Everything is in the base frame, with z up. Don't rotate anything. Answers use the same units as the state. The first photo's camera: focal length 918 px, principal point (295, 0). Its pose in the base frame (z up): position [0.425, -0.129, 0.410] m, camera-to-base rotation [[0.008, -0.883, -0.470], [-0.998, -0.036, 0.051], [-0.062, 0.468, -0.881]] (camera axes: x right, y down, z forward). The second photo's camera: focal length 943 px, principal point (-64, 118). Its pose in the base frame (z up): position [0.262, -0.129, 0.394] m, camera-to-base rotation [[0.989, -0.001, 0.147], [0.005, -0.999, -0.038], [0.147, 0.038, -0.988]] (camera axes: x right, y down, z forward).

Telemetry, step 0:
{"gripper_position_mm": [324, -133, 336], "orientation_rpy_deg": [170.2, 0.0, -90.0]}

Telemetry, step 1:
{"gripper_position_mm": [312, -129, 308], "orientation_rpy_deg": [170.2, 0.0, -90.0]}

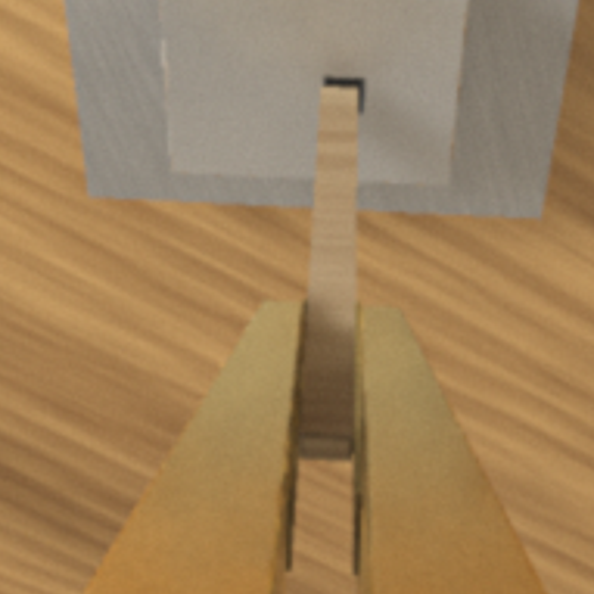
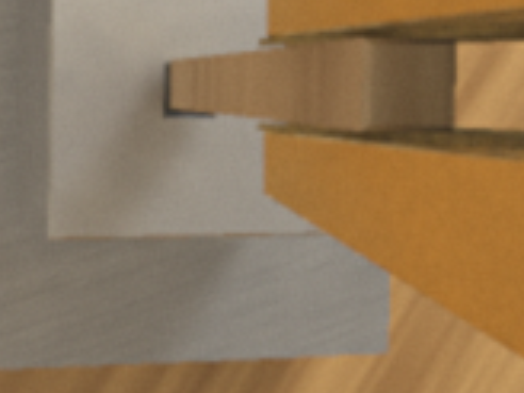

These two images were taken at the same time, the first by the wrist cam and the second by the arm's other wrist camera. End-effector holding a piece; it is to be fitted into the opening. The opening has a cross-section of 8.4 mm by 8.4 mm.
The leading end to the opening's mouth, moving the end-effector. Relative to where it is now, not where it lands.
[0, -1, -2]
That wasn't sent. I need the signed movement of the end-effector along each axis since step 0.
[-12, 4, -28]
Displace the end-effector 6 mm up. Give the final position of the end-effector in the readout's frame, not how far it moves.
[312, -129, 314]
